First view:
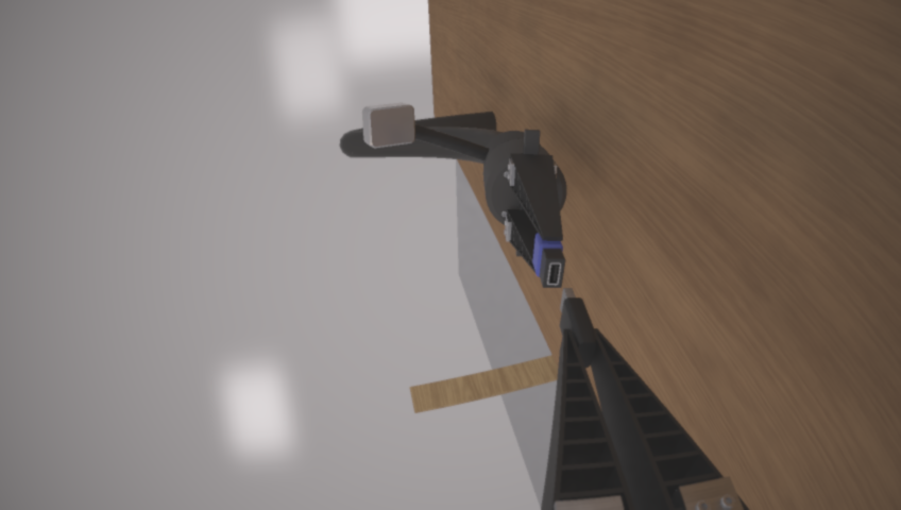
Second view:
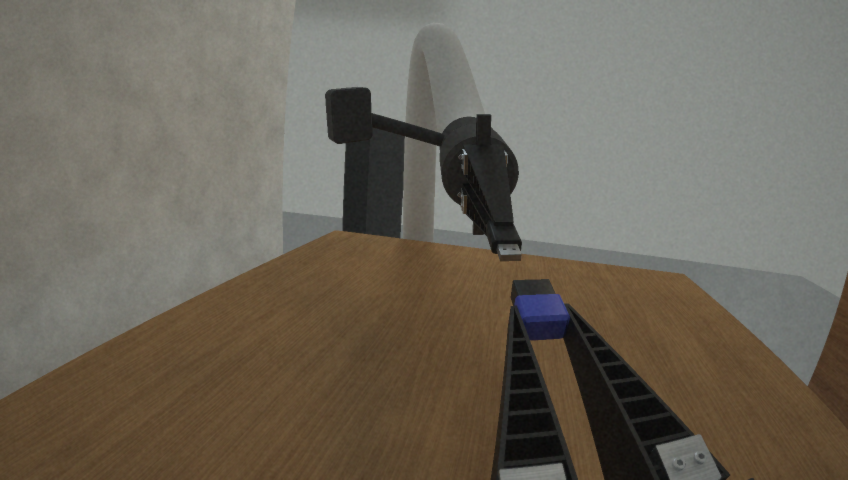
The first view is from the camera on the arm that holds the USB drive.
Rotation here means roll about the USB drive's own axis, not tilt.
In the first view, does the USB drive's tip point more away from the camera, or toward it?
away
